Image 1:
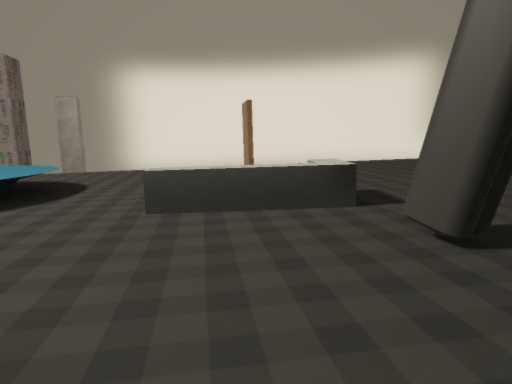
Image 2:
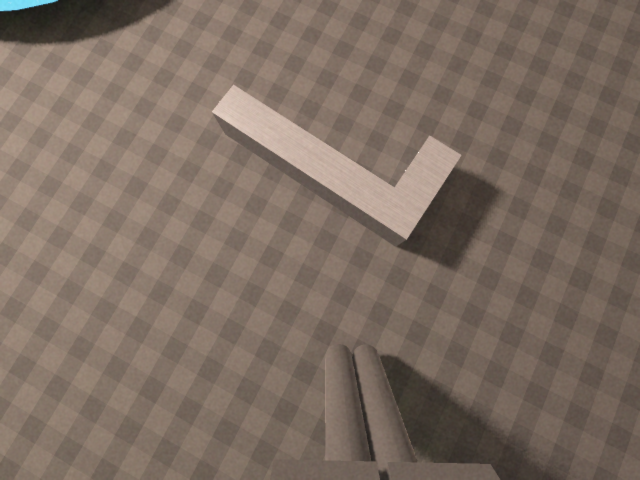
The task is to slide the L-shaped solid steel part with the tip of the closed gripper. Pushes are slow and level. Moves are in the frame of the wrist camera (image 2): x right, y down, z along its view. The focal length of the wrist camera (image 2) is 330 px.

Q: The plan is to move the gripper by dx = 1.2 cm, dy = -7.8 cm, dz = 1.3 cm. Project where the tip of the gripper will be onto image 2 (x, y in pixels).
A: (374, 182)

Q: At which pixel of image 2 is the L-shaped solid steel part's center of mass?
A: (339, 170)

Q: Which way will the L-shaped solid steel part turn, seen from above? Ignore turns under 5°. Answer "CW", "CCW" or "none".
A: CCW

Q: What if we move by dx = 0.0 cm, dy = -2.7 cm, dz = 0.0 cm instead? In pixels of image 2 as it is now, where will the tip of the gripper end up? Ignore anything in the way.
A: (351, 301)

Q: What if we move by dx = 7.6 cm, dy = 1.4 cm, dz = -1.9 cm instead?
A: (571, 427)

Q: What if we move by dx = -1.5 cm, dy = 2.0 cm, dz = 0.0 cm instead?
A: (314, 414)

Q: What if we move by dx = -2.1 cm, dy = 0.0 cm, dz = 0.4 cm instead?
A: (300, 363)
